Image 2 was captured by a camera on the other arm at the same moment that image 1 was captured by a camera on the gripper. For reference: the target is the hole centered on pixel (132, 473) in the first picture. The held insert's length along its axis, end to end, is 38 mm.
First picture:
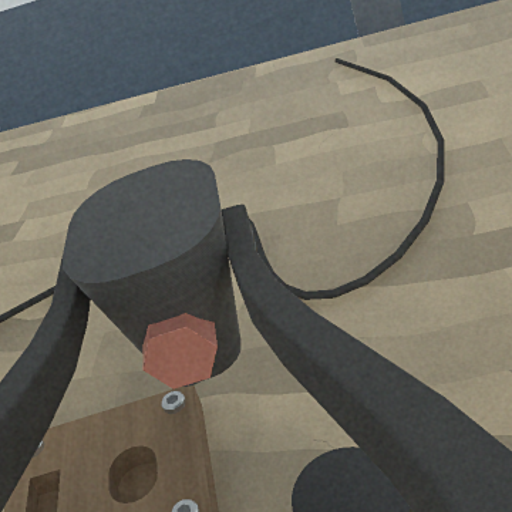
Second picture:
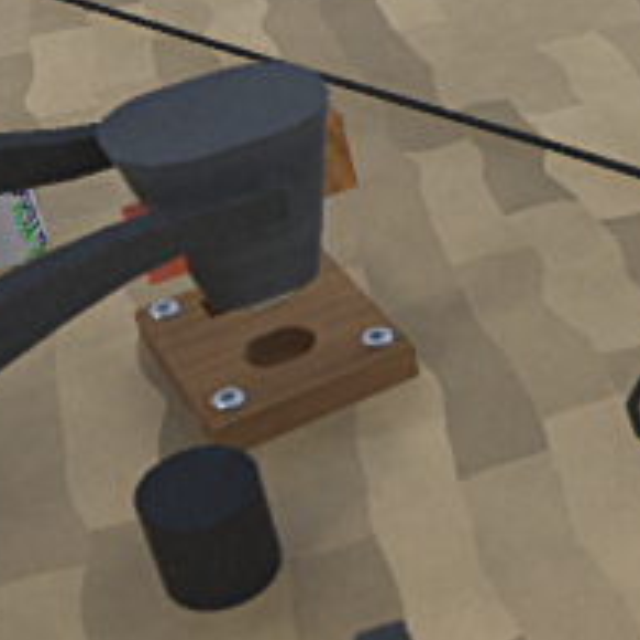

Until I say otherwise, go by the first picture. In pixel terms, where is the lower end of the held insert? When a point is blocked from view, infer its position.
[209, 365]
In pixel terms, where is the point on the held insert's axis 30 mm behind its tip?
[156, 249]
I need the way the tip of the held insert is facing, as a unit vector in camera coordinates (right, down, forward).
[0.36, 0.86, 0.37]
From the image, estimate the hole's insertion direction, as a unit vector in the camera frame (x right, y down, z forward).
[0.33, 0.88, 0.36]
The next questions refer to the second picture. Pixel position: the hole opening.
[279, 346]
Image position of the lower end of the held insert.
[268, 305]
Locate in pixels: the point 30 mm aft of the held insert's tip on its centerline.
[226, 155]
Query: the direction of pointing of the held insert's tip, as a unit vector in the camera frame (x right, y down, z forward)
[0.11, 0.80, 0.59]
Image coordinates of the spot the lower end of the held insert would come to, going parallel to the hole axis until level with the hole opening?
[300, 427]
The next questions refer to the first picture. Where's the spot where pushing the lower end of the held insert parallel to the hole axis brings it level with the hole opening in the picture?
[248, 463]
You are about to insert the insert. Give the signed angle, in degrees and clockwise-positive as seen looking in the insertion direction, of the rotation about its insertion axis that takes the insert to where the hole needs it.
-3°
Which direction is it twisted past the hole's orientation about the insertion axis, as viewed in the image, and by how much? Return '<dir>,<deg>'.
clockwise,3
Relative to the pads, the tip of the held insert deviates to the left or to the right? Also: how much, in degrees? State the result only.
Right, 4 degrees
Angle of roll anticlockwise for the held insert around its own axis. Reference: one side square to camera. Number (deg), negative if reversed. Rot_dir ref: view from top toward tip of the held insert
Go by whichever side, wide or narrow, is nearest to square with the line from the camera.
-13
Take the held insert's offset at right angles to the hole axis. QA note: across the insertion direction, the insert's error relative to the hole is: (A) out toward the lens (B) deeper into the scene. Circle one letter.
A
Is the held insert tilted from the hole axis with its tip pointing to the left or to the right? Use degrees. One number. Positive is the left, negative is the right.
-2
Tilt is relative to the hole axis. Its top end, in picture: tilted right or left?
left
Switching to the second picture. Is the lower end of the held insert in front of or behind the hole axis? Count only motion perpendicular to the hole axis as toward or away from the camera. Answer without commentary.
In front
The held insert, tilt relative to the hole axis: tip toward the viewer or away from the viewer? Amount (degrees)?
Toward, 2 degrees
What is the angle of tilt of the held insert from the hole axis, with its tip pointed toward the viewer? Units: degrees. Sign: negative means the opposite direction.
2
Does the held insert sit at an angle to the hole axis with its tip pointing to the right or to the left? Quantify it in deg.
Right, 1 degree
